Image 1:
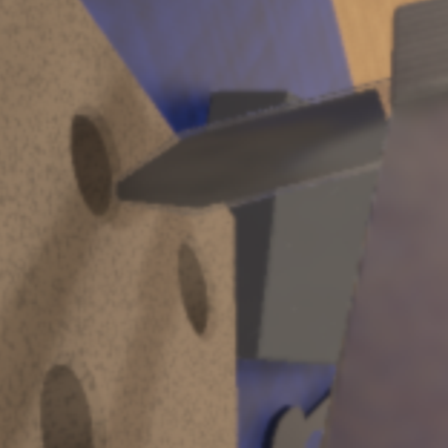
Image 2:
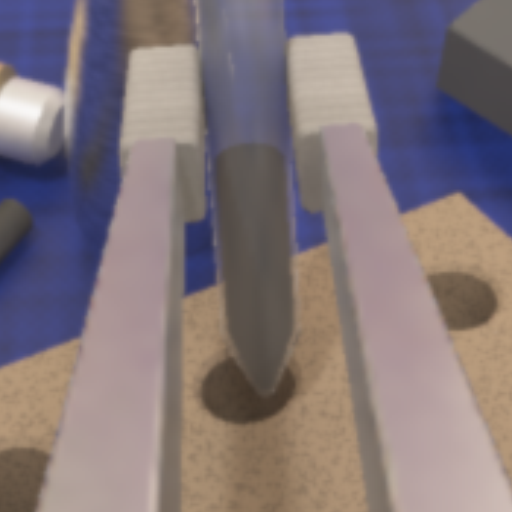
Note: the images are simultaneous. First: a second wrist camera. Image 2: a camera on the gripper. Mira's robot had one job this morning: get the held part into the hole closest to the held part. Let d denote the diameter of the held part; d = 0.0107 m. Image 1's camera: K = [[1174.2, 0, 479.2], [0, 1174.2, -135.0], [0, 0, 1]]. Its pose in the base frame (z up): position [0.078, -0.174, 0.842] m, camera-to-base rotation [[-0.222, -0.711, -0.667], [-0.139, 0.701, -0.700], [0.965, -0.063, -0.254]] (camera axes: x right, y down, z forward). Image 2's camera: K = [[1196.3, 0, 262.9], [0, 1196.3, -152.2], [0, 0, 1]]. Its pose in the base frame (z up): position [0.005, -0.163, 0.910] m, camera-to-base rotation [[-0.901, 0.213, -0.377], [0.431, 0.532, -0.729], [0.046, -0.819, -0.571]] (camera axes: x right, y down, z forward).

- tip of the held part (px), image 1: [113, 193]
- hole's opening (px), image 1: [97, 162]
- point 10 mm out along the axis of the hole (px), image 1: [171, 141]
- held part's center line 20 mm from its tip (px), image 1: [266, 153]
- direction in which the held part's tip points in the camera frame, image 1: [-0.97, 0.25, -0.01]
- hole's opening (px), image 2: [247, 381]
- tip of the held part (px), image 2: [265, 389]
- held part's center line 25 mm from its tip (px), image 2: [254, 231]
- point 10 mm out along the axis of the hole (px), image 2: [240, 322]
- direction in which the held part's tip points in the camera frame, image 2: [0.06, 0.95, 0.30]
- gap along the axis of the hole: 2.2 mm
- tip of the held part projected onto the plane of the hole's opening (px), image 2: [266, 401]
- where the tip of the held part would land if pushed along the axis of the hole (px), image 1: [97, 197]
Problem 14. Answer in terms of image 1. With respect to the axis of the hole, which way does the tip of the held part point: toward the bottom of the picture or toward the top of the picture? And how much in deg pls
1° up
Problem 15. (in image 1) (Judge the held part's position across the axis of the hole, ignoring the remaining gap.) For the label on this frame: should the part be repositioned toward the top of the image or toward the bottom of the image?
Top
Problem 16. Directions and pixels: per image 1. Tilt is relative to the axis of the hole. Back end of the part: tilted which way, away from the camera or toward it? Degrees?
Away from the camera, 2°
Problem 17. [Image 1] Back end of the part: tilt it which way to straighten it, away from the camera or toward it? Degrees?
Toward the camera, 2°
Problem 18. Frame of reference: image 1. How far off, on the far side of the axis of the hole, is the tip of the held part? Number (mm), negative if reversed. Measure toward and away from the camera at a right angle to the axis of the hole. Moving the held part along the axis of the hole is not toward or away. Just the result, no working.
-2.5
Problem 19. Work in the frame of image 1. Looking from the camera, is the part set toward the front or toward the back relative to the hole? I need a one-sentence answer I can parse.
It is set toward the front.
